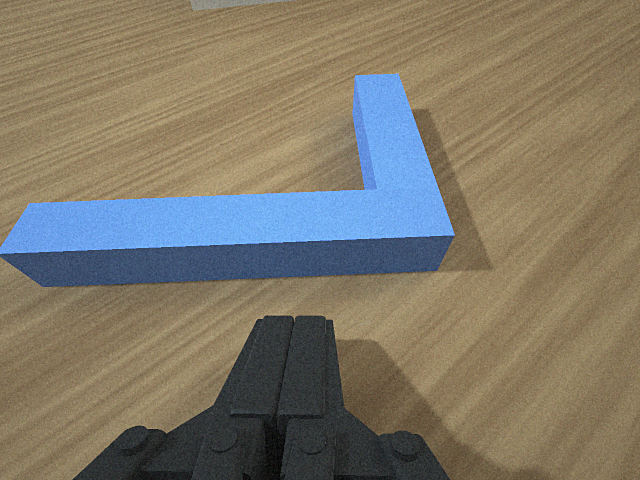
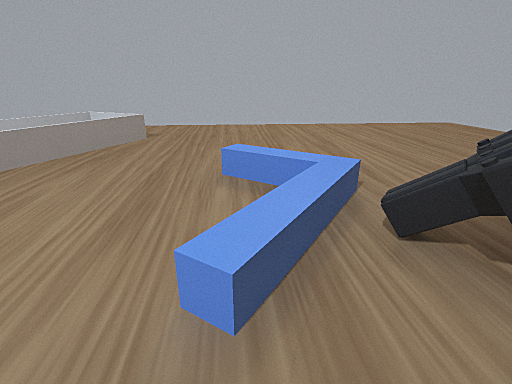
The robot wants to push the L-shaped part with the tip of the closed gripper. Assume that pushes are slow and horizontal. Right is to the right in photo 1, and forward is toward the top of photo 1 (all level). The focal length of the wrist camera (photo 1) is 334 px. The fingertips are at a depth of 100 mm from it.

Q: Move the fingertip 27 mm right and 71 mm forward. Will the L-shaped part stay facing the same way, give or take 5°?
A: No.

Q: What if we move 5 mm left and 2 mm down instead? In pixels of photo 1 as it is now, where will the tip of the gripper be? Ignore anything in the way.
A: (278, 347)
